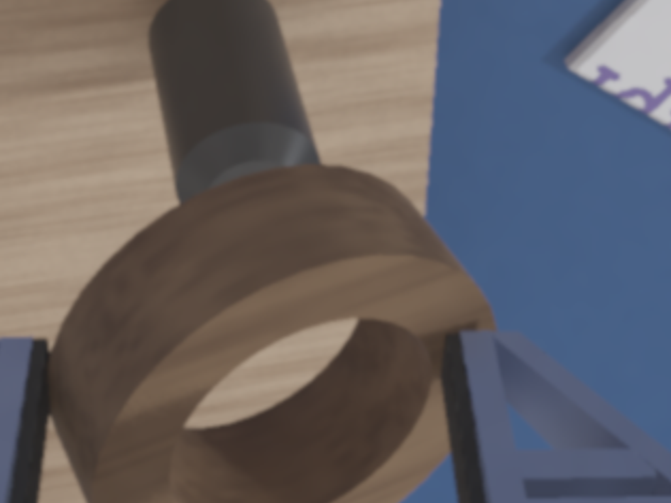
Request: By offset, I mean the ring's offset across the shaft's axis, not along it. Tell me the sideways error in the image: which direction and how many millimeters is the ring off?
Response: Left, 3 mm
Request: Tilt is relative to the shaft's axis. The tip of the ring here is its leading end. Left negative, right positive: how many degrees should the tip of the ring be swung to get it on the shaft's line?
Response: 14.6°
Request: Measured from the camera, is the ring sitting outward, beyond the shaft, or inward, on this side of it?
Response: Inward
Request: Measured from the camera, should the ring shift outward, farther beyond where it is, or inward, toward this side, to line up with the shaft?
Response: Outward
